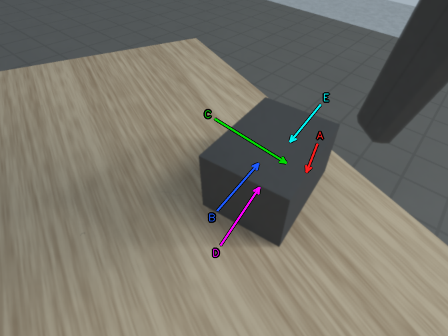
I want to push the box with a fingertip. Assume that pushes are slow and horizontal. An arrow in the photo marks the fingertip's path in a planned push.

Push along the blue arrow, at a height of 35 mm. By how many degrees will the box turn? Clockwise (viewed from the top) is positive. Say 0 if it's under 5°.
0
